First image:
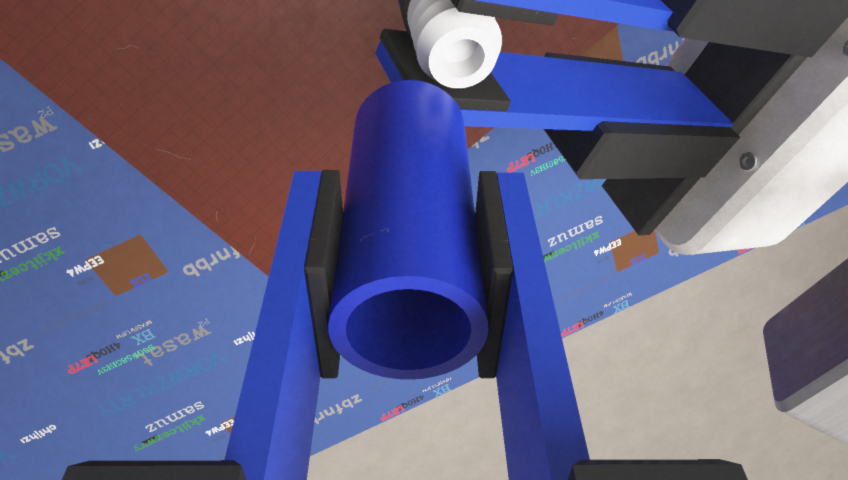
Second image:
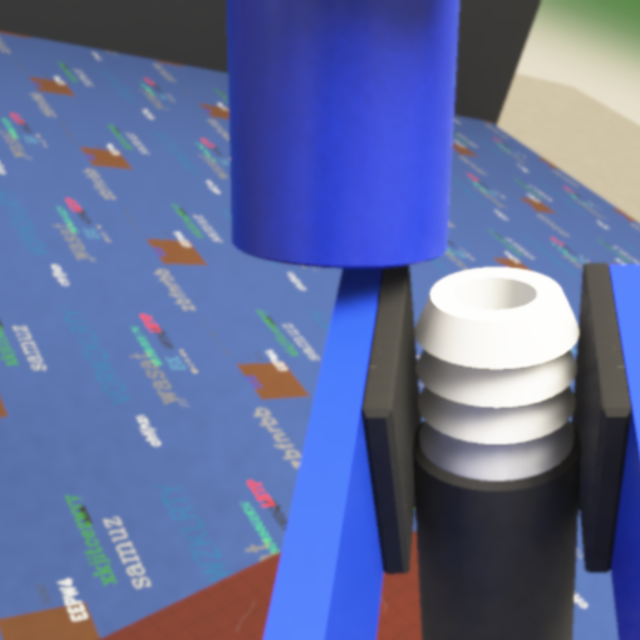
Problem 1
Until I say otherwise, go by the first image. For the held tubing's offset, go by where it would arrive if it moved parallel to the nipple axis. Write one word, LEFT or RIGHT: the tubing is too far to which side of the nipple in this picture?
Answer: LEFT

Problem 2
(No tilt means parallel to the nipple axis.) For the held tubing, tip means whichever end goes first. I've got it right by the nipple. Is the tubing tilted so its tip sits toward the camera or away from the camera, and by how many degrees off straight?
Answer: Tip away from the camera, 9°

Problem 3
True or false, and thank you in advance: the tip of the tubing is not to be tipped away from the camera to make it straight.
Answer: True

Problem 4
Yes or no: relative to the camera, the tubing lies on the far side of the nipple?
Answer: Yes

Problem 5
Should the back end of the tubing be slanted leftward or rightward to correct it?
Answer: It should be slanted rightward.

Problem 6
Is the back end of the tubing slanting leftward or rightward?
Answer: It slants leftward.
